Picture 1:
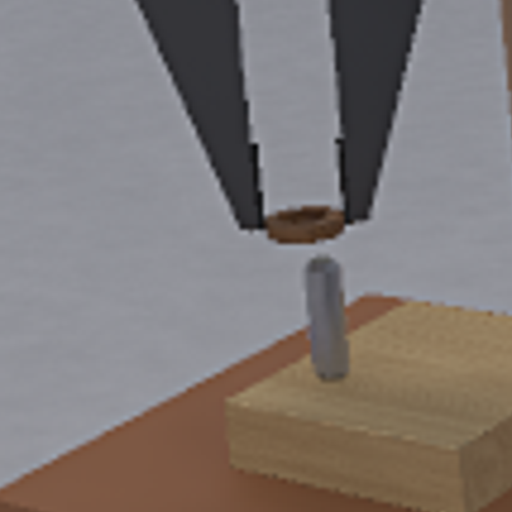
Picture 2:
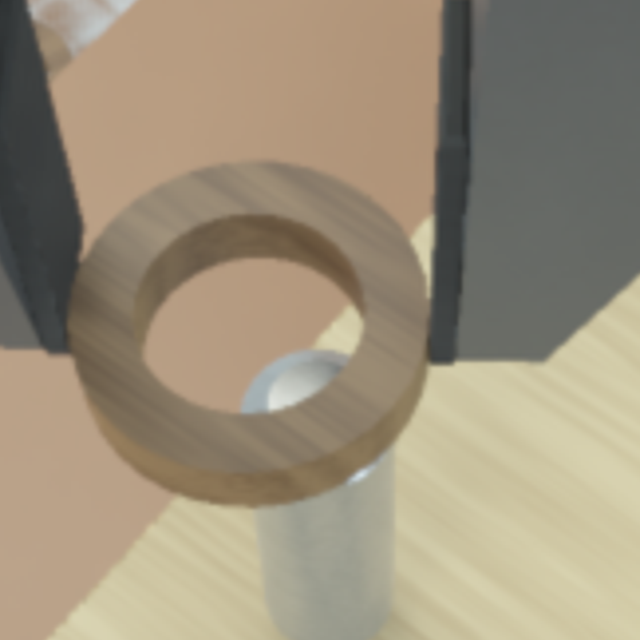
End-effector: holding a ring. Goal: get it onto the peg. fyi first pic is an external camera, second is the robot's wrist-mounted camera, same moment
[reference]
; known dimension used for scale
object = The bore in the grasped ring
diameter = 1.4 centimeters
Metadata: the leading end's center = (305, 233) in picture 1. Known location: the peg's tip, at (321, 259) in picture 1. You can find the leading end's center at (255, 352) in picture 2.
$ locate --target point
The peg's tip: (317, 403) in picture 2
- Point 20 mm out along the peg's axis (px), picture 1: (314, 190)
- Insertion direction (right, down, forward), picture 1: [0.12, 0.98, 0.13]
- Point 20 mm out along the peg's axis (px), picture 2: (306, 236)
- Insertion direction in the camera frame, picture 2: [-0.01, 0.39, 0.92]
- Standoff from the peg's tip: 8 mm
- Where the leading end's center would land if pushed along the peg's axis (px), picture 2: (262, 414)
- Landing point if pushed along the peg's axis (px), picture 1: (308, 261)

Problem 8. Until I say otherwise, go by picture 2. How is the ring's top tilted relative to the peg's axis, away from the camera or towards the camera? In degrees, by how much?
Away, 1.5 degrees

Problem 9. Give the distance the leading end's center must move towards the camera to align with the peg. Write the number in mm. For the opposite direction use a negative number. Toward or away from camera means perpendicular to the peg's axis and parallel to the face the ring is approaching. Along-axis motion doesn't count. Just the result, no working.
0

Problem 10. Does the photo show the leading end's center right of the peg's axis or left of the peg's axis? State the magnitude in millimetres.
Left, 4 mm

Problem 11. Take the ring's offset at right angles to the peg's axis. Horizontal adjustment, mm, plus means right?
4 mm
